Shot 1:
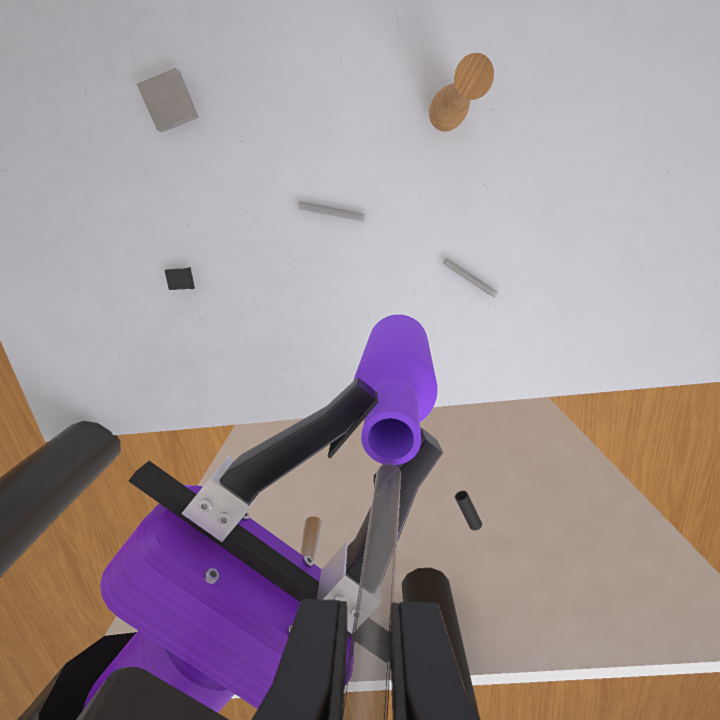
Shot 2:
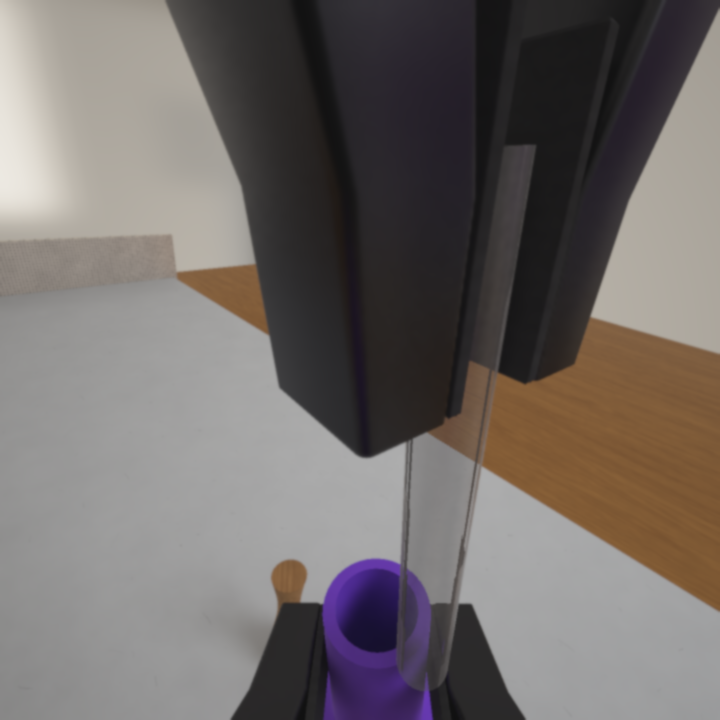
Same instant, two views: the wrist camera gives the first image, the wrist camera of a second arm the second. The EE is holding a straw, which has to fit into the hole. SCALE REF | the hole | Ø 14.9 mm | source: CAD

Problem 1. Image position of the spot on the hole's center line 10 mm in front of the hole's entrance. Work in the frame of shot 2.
(376, 570)
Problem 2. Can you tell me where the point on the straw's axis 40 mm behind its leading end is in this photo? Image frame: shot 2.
(441, 470)
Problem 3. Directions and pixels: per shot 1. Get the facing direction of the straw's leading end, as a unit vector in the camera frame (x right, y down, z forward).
[0.12, -0.32, 0.94]
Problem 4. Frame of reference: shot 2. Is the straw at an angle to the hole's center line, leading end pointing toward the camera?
No
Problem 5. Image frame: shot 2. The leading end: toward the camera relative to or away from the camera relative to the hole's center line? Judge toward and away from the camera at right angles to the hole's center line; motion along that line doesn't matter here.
Toward
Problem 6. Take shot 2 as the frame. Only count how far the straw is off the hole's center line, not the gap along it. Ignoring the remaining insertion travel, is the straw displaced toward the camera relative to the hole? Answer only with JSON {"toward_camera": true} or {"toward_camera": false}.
{"toward_camera": true}
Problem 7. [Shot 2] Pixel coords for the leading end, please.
(421, 660)
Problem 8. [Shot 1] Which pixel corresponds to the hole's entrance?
(390, 439)
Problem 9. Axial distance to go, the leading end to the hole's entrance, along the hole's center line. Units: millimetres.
1.7 mm
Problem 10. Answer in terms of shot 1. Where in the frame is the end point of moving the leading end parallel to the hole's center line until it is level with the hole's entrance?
(389, 470)
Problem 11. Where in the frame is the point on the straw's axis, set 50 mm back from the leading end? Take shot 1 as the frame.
(374, 616)
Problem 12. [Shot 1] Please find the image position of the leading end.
(388, 473)
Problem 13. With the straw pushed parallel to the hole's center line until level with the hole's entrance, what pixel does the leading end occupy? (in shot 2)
(421, 666)
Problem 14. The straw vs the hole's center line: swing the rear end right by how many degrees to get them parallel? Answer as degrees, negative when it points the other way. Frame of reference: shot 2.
-0.5
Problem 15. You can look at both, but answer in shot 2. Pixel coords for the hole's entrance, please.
(376, 606)
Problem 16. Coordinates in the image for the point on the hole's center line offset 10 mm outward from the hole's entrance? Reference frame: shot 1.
(389, 455)
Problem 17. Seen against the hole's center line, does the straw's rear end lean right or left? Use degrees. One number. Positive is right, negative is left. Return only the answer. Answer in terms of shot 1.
-1.0
